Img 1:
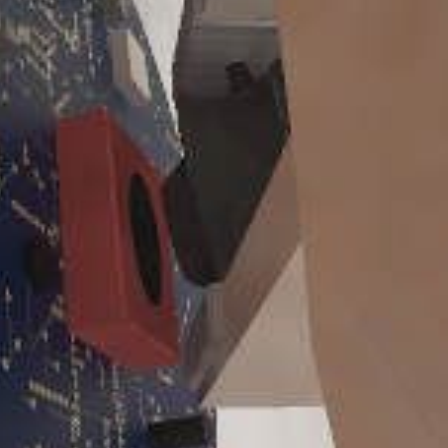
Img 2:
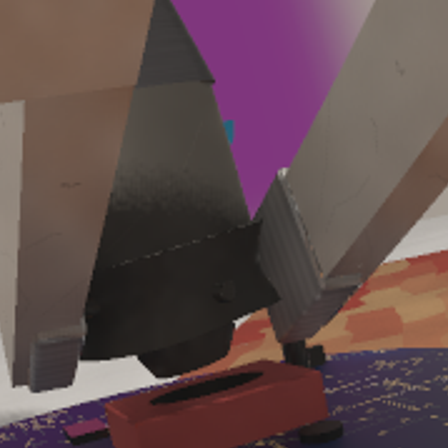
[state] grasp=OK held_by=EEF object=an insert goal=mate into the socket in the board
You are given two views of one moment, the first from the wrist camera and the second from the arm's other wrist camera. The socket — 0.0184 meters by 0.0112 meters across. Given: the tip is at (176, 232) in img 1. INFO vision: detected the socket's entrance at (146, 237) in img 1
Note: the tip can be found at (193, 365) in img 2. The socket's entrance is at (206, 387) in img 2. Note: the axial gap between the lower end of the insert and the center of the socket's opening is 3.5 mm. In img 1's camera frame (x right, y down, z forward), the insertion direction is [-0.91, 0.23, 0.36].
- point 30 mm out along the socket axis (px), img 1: (378, 183)
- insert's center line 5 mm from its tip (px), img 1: (213, 222)
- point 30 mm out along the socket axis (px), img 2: (160, 189)
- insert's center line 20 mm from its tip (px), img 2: (158, 236)
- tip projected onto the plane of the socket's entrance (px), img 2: (198, 387)
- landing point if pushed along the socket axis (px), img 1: (151, 238)
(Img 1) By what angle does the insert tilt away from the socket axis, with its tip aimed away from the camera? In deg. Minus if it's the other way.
0
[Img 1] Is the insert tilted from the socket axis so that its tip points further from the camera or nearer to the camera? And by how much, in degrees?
0°
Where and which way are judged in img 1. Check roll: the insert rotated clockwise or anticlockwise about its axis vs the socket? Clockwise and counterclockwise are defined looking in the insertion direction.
anticlockwise
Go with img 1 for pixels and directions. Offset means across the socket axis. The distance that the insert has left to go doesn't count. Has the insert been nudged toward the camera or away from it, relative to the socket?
Away from it
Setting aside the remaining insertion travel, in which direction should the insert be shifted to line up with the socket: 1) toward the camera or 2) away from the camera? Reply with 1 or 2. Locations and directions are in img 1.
1
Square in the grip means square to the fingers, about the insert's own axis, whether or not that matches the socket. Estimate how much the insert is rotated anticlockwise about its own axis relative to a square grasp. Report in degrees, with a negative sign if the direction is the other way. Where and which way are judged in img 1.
24
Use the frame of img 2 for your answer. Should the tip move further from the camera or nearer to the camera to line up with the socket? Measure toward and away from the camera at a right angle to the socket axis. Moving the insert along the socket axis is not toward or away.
nearer
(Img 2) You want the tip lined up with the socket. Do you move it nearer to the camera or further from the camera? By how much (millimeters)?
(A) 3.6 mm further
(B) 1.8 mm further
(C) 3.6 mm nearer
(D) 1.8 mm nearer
D
